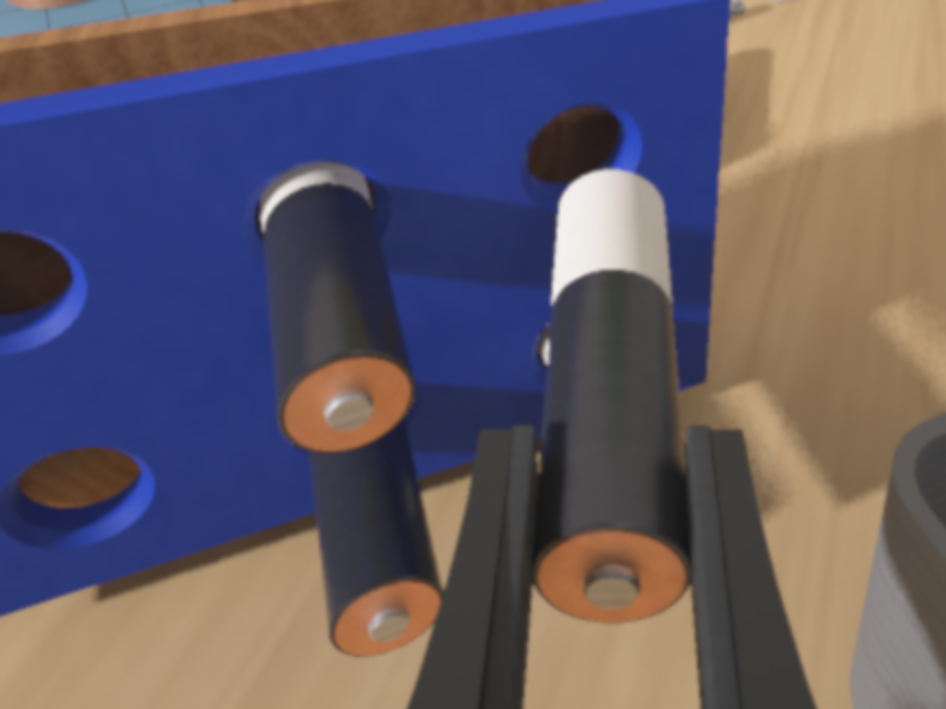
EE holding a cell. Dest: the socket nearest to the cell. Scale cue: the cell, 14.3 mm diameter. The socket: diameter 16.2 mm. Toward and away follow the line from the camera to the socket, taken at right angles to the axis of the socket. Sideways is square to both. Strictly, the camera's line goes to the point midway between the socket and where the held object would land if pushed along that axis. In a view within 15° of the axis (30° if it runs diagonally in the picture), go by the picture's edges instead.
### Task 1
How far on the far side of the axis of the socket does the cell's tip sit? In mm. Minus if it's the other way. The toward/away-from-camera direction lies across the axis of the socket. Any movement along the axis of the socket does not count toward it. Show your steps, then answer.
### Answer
Tip at [611, 211], socket at [582, 159]
Gap along the axis ≈ 13.7 mm
Pushed straight in, it lands at [578, 156]
Its miss has a component of 4.6 px towards the camera
Scale that way ≈ 5.18 px/mm
Offset = 4.6 / 5.18 = 0.9 mm
=> -0.9

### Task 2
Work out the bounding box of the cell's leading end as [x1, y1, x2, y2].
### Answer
[559, 168, 663, 251]

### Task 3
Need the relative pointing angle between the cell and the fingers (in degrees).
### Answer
0

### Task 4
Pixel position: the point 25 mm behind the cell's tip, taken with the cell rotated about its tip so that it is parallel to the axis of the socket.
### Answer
[692, 342]
